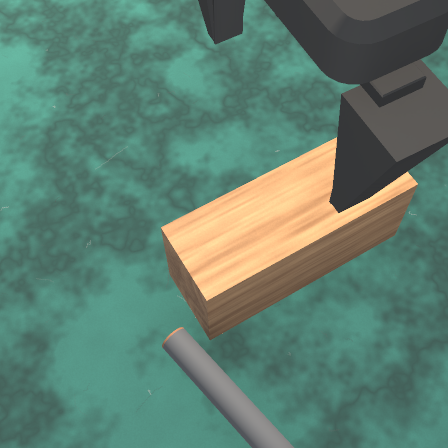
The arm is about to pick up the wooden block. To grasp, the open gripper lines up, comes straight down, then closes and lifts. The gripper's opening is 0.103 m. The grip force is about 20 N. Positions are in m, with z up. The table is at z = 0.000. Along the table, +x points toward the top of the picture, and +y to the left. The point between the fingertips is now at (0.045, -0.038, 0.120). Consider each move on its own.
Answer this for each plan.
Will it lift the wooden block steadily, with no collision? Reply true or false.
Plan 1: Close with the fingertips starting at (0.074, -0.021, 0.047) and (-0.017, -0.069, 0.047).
true
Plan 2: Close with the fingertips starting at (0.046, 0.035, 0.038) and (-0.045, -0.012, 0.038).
true
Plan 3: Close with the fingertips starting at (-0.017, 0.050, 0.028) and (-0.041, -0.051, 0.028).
false
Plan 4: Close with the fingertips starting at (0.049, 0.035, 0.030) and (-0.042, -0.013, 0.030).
true
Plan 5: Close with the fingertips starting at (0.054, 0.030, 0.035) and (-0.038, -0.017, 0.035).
true
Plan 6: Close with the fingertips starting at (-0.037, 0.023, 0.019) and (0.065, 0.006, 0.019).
false
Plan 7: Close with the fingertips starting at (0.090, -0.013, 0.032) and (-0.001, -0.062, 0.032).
true
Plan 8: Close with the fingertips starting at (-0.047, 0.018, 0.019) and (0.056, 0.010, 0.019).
false
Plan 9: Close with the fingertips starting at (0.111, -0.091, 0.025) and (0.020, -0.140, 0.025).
false
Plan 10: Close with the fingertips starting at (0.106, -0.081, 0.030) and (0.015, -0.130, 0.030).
true
